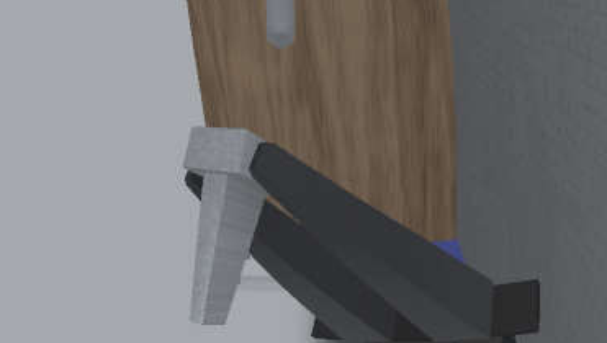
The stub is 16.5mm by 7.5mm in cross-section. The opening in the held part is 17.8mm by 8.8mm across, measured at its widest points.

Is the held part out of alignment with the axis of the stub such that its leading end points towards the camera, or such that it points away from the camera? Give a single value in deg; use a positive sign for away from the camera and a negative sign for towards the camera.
7
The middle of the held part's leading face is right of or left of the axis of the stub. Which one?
left
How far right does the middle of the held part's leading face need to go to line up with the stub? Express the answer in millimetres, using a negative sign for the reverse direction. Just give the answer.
9.9
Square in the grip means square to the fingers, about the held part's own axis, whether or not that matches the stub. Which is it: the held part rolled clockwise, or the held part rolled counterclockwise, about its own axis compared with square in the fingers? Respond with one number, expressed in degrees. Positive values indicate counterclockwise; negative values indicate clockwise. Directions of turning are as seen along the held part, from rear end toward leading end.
-10
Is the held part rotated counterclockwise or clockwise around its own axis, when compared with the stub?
counterclockwise
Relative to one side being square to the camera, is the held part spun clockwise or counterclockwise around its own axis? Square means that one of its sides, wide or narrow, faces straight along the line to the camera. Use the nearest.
counterclockwise
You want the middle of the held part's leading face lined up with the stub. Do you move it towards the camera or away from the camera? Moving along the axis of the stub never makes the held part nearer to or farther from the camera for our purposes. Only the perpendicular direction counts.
away
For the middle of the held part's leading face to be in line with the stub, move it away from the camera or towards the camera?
away
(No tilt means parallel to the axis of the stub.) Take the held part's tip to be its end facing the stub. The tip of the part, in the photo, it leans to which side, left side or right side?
right
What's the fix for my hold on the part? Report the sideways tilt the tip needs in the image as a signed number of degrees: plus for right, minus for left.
-12°
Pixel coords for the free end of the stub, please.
[281, 40]
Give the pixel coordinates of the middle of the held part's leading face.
[244, 143]
